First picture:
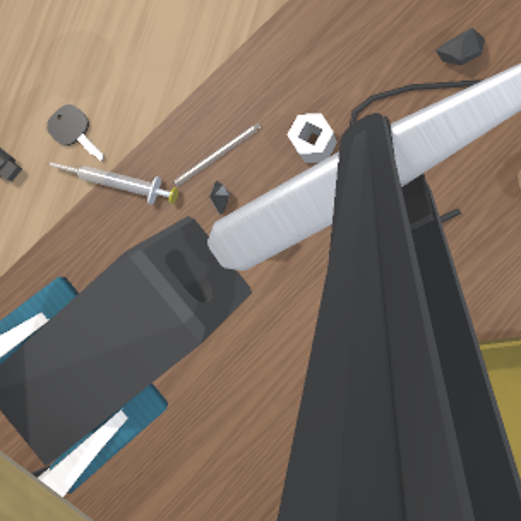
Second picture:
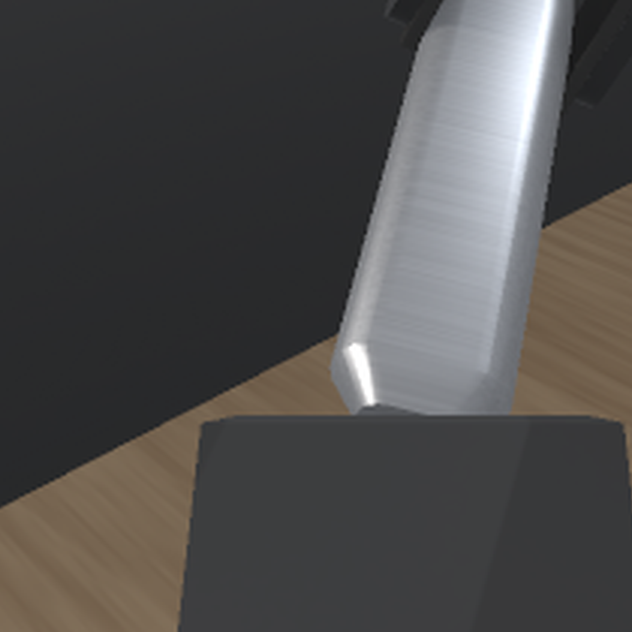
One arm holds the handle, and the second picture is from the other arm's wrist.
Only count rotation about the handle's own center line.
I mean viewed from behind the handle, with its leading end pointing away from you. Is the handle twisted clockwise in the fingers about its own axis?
yes

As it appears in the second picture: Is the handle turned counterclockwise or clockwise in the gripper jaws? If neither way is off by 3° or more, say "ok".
counterclockwise
